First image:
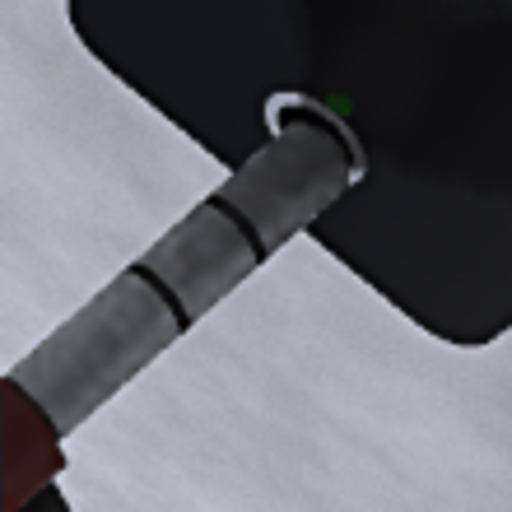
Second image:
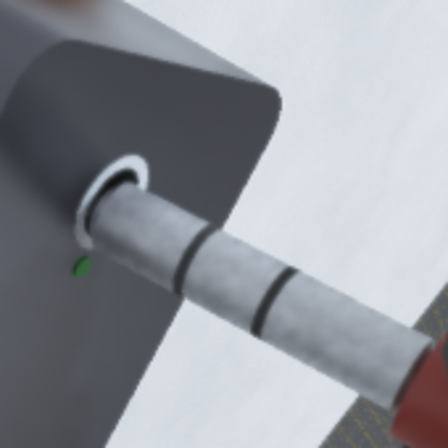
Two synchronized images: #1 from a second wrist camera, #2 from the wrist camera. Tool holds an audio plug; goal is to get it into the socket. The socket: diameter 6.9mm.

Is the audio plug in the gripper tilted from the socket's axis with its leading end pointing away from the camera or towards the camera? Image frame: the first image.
towards
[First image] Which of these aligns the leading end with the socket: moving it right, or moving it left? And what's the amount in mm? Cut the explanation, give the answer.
1.2 mm left
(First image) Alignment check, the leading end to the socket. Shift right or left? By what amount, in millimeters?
1.2 mm left
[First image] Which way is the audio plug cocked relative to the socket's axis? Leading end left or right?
right
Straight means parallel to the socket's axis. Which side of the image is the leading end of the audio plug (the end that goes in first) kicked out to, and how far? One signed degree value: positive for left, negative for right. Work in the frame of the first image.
-7°
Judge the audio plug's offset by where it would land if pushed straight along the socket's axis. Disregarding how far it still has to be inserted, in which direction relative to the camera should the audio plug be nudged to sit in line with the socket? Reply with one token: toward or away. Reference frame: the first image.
away
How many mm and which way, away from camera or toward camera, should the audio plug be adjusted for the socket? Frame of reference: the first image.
0.7 mm away from the camera.
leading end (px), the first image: (326,149)
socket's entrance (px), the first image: (315,138)
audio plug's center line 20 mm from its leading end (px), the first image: (124,327)
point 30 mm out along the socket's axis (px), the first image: (55,436)
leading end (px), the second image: (104,212)
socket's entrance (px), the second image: (111,202)
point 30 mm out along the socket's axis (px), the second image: (400,396)
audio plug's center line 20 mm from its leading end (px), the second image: (310,321)
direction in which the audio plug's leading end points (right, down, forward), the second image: [-0.79, -0.49, 0.37]
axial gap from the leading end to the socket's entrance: 0.5 mm
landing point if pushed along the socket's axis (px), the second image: (100,209)
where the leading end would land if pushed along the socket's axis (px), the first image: (330,144)
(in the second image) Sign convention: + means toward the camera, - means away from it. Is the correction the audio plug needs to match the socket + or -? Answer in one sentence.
The correction is -.
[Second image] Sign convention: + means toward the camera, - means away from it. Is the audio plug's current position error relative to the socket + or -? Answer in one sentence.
The error is +.
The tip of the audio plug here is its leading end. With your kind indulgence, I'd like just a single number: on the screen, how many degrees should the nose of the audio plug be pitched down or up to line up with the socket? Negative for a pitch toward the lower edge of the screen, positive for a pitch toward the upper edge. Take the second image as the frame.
+6°
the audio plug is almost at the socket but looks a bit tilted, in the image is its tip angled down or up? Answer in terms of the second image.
its tip is angled down.
